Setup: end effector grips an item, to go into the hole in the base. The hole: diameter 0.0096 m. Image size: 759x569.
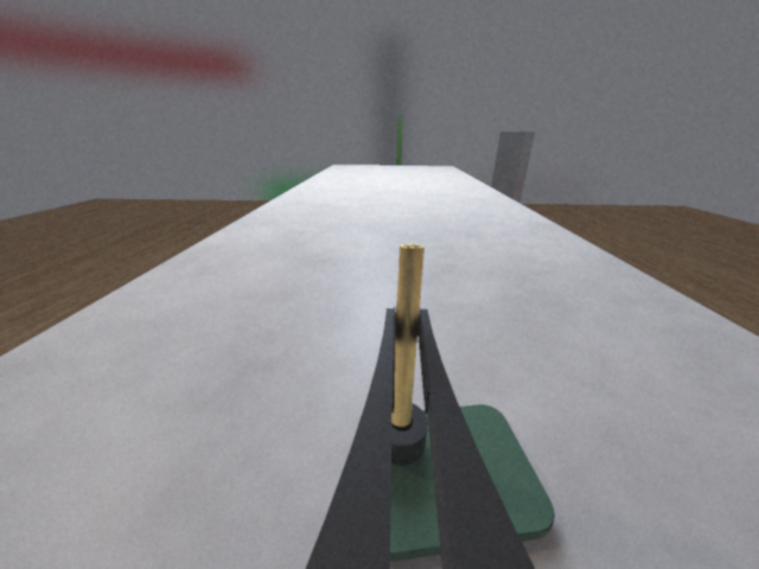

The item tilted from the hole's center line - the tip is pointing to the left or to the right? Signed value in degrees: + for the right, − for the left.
-1
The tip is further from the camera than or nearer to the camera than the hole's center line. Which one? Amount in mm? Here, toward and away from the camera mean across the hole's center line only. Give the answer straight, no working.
Nearer, 8.4 mm
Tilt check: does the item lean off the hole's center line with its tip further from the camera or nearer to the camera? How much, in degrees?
Nearer, 12°
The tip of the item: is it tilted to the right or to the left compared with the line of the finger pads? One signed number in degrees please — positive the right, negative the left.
-2
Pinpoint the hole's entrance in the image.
(402, 421)
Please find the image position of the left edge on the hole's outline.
(391, 420)
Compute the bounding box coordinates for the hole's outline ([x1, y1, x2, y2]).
[391, 412, 412, 430]
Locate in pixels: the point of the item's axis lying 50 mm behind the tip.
(408, 298)
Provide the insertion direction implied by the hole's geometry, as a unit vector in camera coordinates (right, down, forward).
[-0.01, 0.88, 0.48]
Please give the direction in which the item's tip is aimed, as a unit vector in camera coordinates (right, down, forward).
[-0.05, 0.96, 0.28]
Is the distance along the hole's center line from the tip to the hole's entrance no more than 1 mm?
No
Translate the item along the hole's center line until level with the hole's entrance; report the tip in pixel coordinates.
(399, 438)
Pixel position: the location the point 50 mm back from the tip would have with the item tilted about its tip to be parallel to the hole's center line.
(404, 312)
